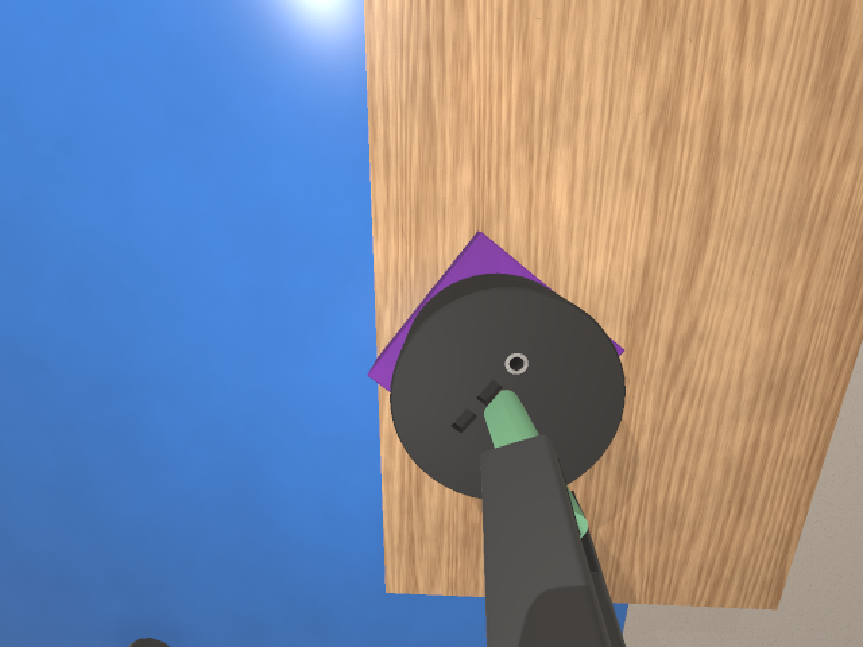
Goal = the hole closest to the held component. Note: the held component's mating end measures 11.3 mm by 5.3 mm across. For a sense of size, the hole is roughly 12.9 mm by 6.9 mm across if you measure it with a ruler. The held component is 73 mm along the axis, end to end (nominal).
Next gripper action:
Tilt the held component's back end 4° left and 3° towards the camera, pivoting on its tip. Move the held component 3.1 mm left and 1.4 mm away from the camera. Then push it straight in.

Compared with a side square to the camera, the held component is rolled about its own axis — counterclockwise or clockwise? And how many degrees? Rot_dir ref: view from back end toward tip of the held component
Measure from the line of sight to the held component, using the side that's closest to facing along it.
counterclockwise, 30°

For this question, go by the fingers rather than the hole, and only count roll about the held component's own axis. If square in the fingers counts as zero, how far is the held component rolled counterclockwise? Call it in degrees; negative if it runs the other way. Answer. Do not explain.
27

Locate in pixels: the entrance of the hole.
[489, 393]

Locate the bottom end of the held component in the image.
[498, 400]

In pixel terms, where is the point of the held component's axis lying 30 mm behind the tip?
[515, 439]

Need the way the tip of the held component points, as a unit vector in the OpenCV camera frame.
[-0.04, -0.28, 0.96]

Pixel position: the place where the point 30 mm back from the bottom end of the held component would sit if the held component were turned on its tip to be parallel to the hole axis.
[509, 437]

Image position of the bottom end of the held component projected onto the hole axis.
[492, 404]

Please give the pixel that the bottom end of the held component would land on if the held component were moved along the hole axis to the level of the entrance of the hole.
[495, 389]
